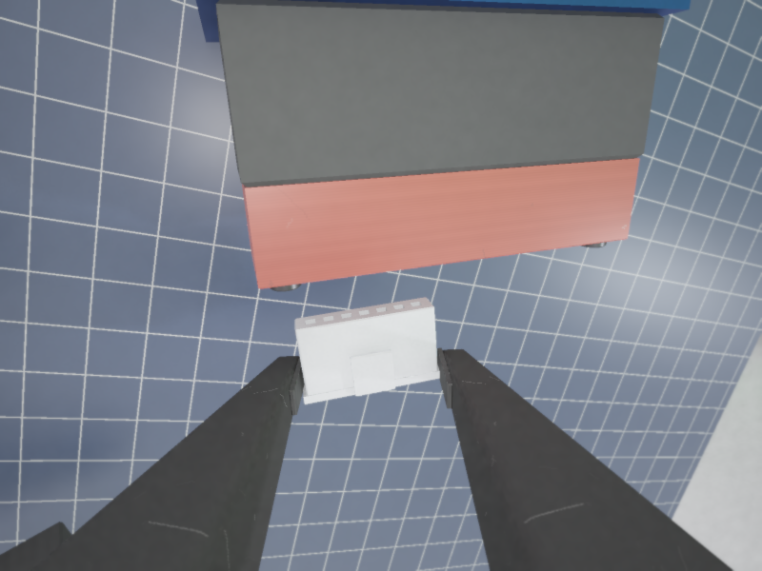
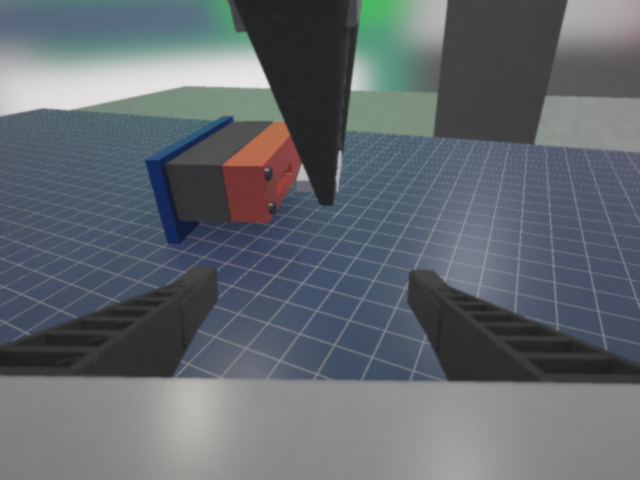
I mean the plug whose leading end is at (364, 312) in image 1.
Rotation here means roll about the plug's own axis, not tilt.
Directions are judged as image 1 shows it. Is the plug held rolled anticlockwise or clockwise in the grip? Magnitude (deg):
anticlockwise, 10°

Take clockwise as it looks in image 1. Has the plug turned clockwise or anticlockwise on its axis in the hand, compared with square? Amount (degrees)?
anticlockwise, 10°

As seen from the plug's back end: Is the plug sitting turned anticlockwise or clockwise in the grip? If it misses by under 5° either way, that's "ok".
clockwise

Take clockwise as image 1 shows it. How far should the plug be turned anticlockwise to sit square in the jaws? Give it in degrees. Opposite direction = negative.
-10
